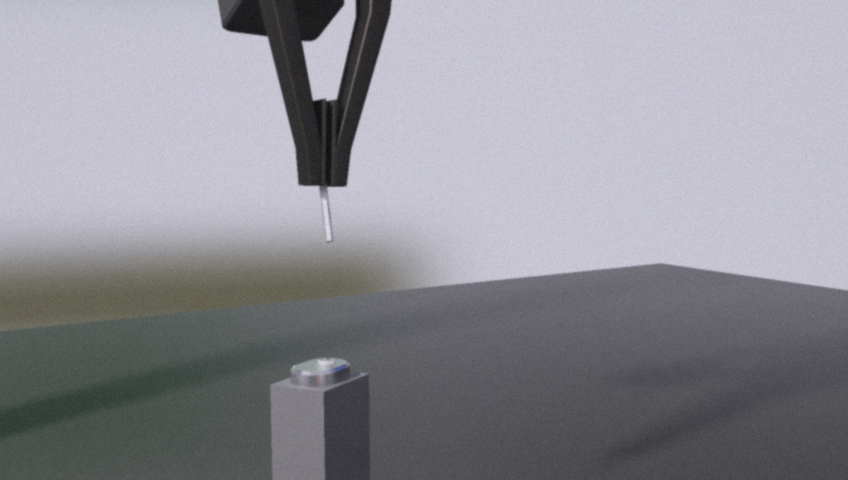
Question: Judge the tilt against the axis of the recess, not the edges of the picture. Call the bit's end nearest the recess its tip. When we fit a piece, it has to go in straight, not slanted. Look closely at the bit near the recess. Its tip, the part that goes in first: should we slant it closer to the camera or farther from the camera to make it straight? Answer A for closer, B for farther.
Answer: B

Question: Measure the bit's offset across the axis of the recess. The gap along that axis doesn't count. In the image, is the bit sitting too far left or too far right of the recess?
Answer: Right

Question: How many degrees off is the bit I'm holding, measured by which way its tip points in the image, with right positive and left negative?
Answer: 6°
